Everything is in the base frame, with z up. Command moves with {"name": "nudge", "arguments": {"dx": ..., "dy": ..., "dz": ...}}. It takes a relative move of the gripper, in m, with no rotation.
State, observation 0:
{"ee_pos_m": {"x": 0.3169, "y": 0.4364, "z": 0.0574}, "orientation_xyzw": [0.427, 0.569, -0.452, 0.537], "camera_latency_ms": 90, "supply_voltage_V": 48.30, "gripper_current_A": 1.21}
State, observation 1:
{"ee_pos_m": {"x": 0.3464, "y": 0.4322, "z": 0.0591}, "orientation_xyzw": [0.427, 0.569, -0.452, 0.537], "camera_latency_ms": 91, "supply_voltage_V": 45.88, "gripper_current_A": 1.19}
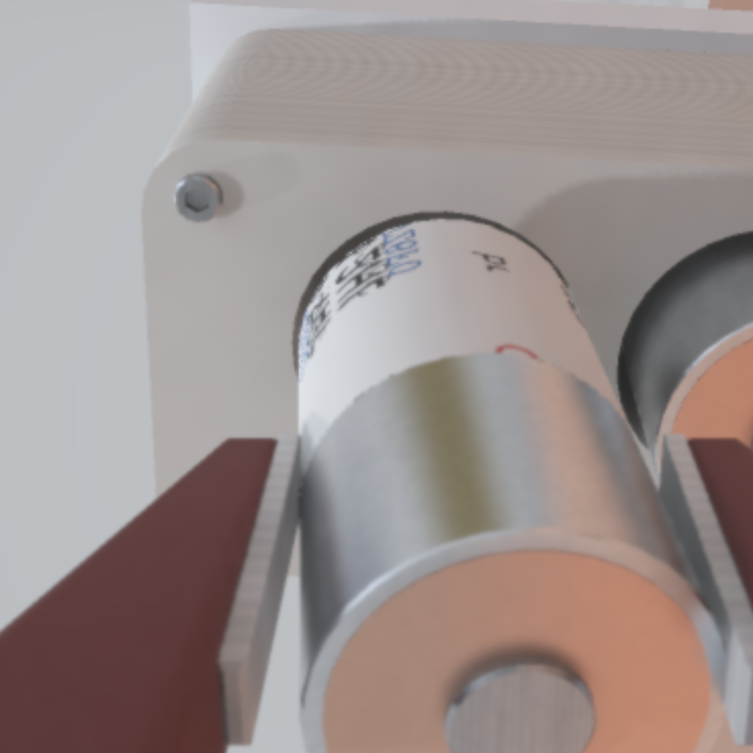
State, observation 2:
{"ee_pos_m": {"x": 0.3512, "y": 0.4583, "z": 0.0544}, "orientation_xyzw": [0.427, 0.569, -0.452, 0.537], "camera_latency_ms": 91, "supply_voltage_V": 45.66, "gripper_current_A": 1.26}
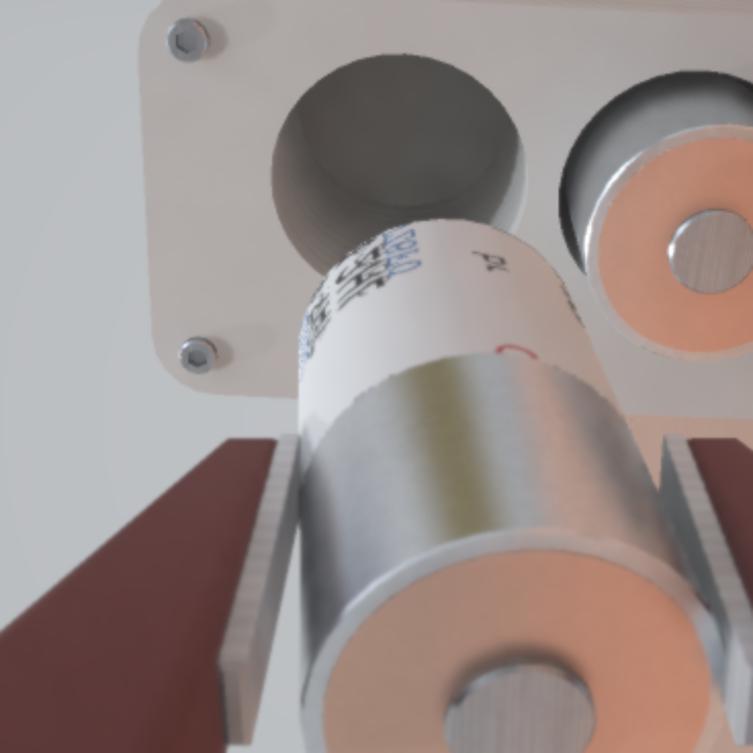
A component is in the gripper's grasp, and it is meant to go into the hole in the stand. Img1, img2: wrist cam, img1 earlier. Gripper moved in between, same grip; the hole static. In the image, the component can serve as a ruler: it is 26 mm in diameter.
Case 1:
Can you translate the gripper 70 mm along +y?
{"name": "nudge", "arguments": {"dx": 0.0000, "dy": 0.0700, "dz": 0.0000}}
